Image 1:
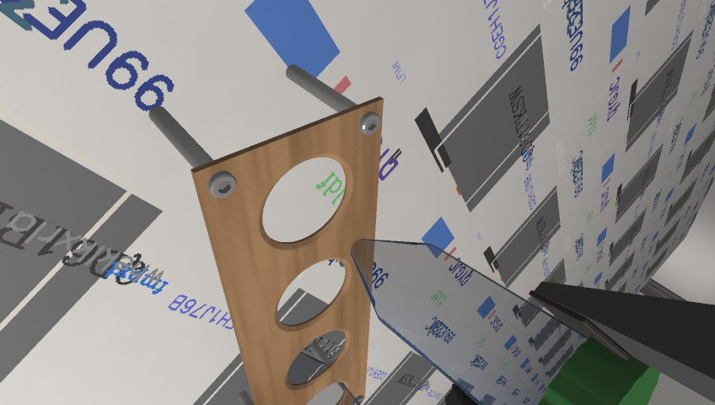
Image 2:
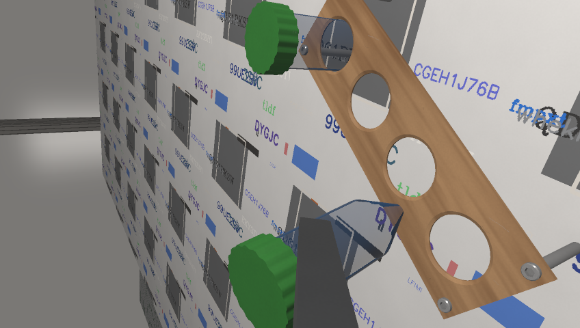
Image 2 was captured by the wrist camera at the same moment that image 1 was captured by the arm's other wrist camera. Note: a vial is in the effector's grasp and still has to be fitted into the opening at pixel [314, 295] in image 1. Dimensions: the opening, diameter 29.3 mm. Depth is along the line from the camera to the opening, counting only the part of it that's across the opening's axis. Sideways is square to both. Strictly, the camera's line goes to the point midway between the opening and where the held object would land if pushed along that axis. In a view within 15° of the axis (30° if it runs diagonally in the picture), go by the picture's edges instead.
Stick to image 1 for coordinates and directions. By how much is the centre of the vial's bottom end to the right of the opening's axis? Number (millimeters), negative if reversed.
21.9

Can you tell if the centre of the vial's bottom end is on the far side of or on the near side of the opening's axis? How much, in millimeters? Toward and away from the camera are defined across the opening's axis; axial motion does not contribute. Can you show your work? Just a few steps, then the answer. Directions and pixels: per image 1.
Image 1: tip at [358, 248], opening at [314, 295]
Image 2: tip at [397, 210], opening at [407, 167]
Let g be the gap along the axis, d the offset away from image 1's camera, and s the offset to the right in image 1
s ≈ 21.9 mm
In image 1 it looks -1.6 mm out along the axis: 0.85 g + 0.52 d - 0.04 s = -1.6
In image 2 it looks 20.5 mm across the axis (down is positive): -0.61 d + 0.79 s = 20.5
Solving: g = 2.4 mm, d = -5.2 mm
Answer: 5.2 mm to the near side

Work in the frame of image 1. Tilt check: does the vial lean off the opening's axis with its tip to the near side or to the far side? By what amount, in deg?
10° to the far side
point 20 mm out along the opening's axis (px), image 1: [350, 334]
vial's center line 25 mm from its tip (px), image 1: [409, 284]
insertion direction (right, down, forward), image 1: [-0.63, -0.52, 0.58]
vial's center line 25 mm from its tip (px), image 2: [365, 228]
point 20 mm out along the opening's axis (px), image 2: [378, 172]
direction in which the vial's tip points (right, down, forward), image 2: [0.75, -0.25, 0.61]
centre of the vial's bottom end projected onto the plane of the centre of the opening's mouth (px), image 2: [400, 210]
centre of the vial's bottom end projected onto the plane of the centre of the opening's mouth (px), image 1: [354, 244]
